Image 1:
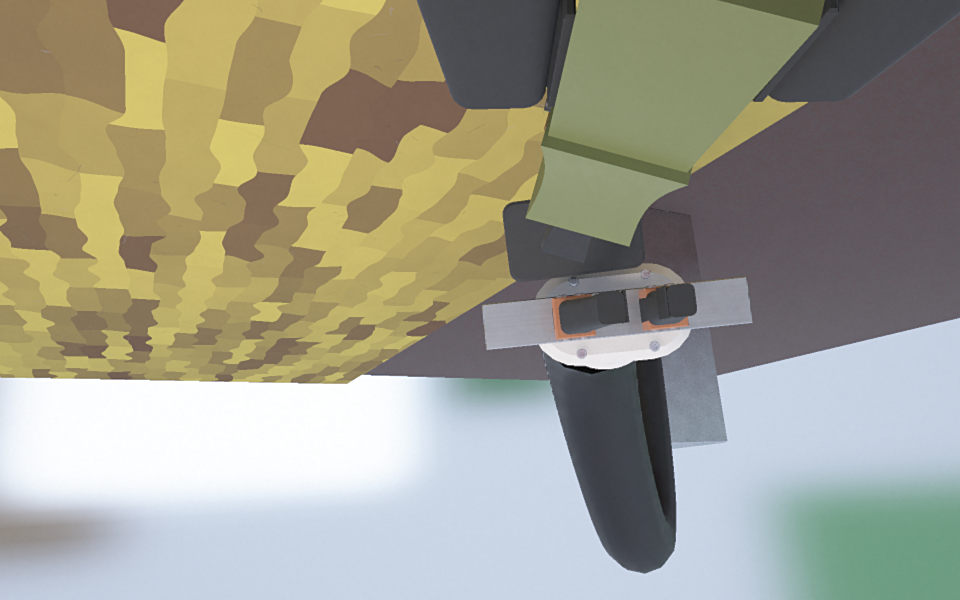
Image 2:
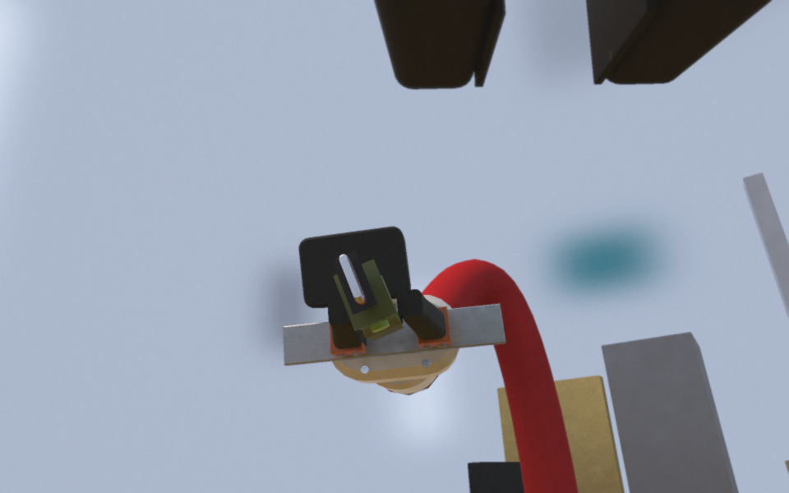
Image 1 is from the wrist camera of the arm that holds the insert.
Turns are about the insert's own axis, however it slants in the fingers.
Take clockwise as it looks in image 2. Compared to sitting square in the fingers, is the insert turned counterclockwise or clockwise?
counterclockwise
